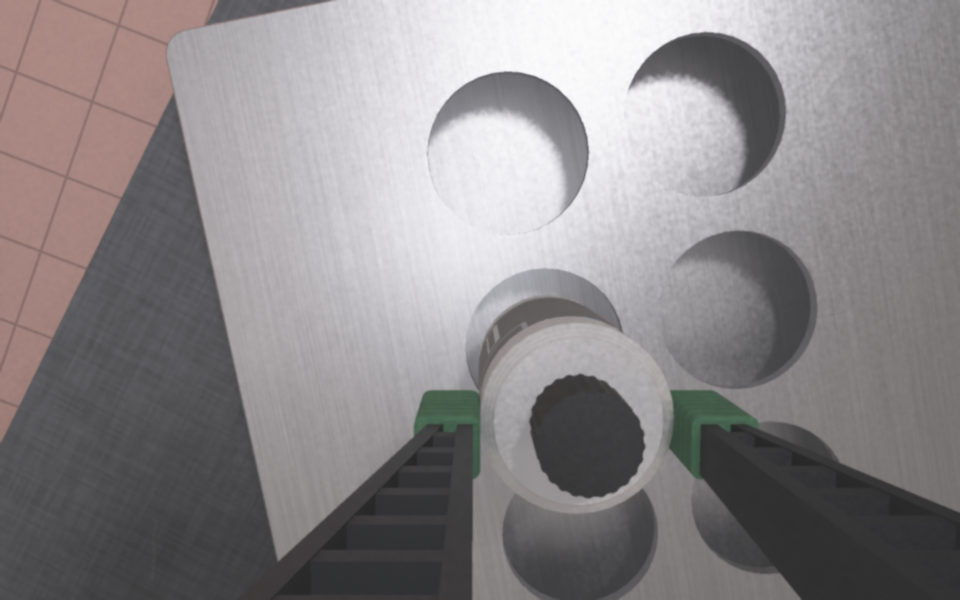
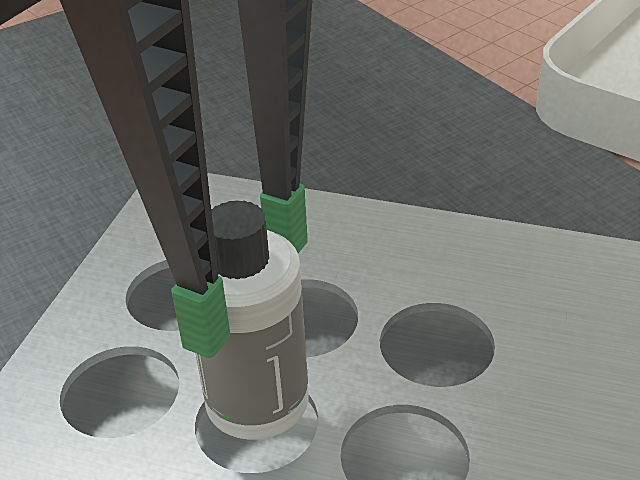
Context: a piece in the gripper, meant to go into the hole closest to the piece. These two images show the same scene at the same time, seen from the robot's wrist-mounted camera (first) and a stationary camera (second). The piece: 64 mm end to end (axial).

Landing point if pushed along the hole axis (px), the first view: (542, 354)
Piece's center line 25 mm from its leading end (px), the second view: (249, 338)
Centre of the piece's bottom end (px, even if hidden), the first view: (546, 362)
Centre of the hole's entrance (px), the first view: (544, 347)
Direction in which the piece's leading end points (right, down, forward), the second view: [0.04, 0.76, 0.65]
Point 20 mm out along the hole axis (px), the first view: (553, 362)
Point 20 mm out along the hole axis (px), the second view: (250, 373)
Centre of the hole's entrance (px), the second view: (256, 421)
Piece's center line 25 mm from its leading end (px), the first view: (559, 385)
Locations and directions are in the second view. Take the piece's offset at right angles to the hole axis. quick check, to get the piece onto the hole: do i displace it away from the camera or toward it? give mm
away from the camera, 1.3 mm
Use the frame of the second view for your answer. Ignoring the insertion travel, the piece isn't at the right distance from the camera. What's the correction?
Move it farther from the camera.
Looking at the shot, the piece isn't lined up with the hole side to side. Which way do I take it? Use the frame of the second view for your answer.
Left
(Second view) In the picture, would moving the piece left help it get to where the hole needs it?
Yes
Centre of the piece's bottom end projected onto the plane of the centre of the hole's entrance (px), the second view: (260, 424)
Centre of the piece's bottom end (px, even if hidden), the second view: (257, 402)
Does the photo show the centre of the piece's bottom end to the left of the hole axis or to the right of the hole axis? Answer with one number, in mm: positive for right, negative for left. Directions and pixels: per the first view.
-0.5
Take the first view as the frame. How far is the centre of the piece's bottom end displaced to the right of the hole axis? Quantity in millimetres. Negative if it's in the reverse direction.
-0.5
